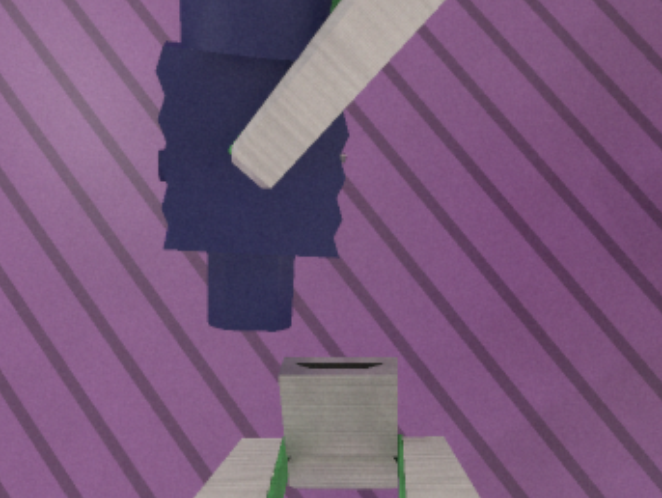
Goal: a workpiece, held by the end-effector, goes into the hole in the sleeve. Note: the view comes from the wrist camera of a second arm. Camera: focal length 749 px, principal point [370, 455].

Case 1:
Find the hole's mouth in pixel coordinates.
[339, 365]
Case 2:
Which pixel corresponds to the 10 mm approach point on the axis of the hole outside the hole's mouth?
[336, 309]
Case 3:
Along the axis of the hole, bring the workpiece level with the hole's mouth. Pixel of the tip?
[252, 349]
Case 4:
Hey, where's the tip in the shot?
[250, 328]
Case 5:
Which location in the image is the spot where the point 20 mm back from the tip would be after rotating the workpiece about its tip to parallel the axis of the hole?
[236, 212]
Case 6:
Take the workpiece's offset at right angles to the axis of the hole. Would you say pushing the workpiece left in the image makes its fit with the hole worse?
Yes
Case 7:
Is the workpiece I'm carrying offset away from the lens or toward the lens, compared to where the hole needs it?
It's offset away from the lens.
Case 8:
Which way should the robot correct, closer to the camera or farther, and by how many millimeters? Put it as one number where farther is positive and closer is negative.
-9 mm
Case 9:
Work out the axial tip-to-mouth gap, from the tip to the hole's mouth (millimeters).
4
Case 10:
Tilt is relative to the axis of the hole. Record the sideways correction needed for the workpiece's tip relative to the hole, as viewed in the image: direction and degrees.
Right, 7°
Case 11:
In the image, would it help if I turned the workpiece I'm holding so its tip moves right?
Yes
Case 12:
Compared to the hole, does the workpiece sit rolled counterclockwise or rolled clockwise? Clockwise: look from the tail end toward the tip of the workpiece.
counterclockwise
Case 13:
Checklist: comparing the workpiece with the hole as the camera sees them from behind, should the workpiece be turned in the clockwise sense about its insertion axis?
Yes
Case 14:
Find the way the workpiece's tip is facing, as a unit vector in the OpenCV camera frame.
[-0.10, 0.85, 0.52]
